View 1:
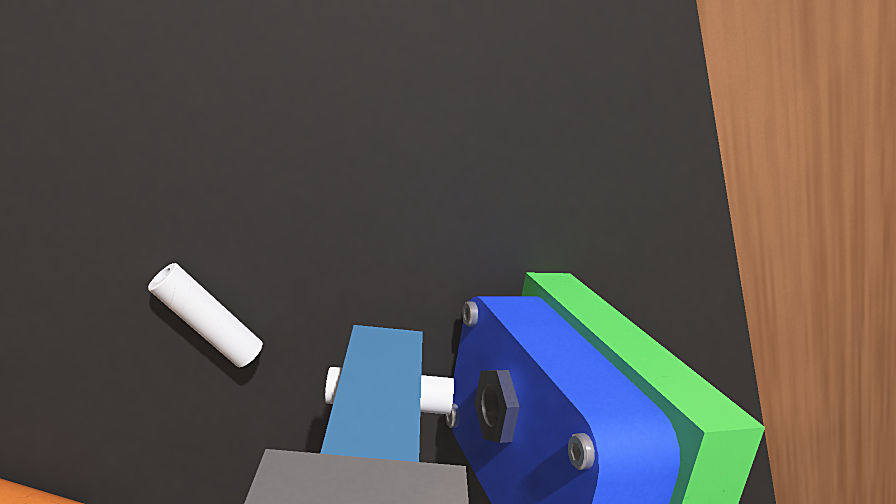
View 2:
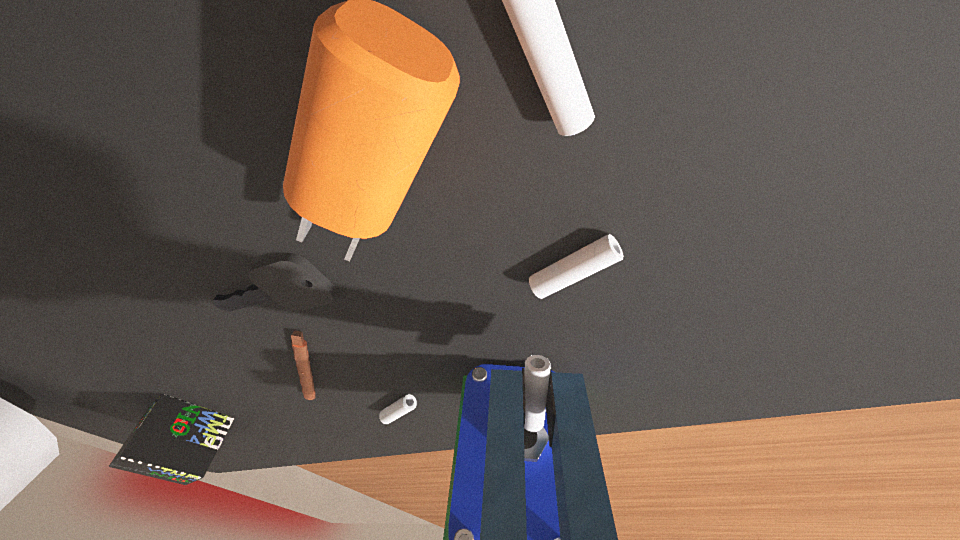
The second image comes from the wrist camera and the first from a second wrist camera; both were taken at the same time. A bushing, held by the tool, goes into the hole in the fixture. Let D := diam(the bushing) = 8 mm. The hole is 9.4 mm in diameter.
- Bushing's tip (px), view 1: (451, 396)
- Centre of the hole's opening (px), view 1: (489, 405)
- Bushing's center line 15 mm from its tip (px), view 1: (385, 390)
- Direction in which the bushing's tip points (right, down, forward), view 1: [0.99, 0.10, 0.06]
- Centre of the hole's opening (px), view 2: (524, 435)
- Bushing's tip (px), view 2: (532, 421)
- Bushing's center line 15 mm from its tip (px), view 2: (535, 391)
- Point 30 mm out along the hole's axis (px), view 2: (532, 400)
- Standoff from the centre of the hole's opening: 9 mm
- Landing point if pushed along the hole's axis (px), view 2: (529, 431)
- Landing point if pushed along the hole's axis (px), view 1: (488, 394)
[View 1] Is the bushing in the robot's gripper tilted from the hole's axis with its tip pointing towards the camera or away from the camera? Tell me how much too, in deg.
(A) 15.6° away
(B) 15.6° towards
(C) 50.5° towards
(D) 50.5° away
B
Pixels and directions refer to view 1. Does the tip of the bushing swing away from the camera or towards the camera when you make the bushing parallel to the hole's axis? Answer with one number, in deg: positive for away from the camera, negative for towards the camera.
15.6
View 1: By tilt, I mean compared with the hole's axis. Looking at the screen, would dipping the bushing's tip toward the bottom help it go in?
No
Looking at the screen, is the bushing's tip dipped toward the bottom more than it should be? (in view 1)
Yes
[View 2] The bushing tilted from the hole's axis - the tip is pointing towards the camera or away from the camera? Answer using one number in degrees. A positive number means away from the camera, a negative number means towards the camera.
-16.7
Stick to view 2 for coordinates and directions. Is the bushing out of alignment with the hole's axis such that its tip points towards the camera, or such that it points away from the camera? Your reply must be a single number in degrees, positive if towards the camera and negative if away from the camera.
16.7
